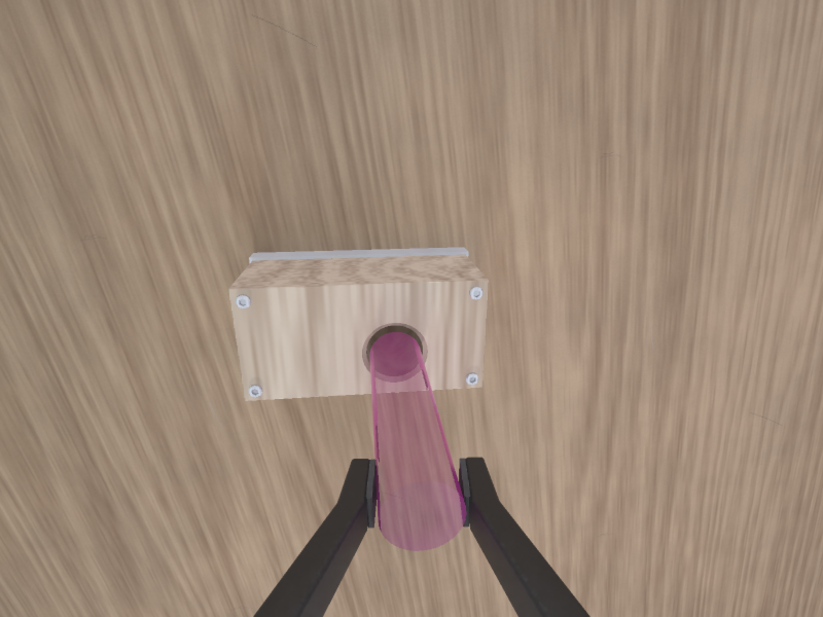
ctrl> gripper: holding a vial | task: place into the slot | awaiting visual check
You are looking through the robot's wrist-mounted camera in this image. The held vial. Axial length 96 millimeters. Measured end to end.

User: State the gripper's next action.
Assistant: It's lined up and straight, so push it straight in.

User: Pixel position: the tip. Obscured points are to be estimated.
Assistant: [395, 354]

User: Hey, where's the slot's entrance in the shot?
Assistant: [395, 353]

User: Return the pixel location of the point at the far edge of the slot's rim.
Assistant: [399, 378]

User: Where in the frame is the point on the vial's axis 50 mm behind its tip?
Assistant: [405, 416]

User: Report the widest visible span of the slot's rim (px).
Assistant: 57 px

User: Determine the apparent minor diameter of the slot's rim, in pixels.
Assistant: 51 px

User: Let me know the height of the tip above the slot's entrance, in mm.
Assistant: 0.7 mm

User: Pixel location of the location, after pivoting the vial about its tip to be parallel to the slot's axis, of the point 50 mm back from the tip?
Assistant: [405, 416]
